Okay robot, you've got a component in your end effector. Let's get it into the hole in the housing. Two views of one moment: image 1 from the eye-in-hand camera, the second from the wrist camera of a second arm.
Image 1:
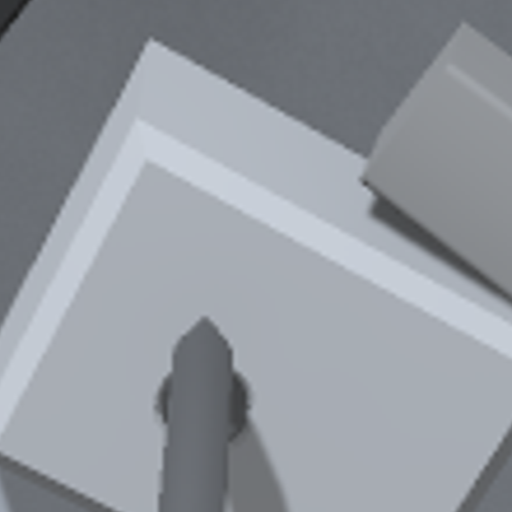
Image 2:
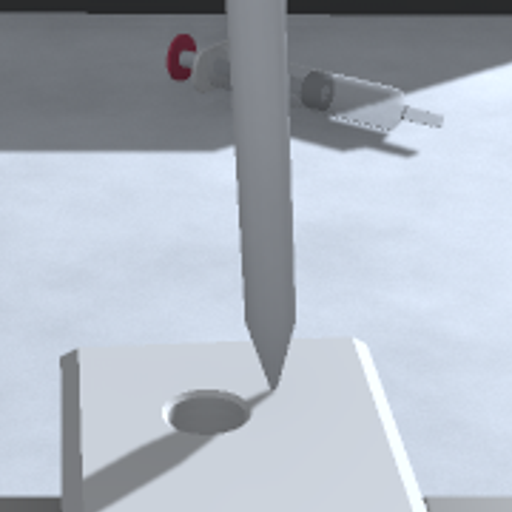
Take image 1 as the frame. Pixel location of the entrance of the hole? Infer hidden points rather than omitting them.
(205, 409)
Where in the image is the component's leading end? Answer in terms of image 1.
(205, 321)
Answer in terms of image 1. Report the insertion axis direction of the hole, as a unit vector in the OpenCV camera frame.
[0.01, -0.53, 0.85]
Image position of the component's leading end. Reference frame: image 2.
(273, 387)
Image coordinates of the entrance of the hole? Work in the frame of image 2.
(206, 411)
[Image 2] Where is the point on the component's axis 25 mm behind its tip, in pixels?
(258, 57)
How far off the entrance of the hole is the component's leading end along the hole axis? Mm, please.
0.2 mm
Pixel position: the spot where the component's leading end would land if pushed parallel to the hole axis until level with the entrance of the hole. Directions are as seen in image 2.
(273, 389)
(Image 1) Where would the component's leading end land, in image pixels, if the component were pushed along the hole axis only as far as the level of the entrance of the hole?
(205, 320)
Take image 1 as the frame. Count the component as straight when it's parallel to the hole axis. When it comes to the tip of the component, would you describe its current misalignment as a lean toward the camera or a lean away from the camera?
Toward
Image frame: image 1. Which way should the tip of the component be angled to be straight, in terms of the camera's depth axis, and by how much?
Away from the camera, 4°
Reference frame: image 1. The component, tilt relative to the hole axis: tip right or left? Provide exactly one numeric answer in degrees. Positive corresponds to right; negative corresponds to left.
0
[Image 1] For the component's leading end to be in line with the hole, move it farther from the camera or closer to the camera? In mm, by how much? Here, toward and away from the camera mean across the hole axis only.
Farther, 6.2 mm
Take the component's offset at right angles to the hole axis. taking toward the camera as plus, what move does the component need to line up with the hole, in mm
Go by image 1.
-6.2 mm
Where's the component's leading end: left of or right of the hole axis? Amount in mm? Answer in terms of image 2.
Right, 5.1 mm
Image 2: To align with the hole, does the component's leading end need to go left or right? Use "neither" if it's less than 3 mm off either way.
Left
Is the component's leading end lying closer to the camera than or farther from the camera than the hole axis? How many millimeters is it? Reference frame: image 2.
Farther, 3.5 mm
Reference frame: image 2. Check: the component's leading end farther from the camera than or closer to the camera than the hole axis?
Farther
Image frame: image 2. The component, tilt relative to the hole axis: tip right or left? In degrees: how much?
Right, 3°
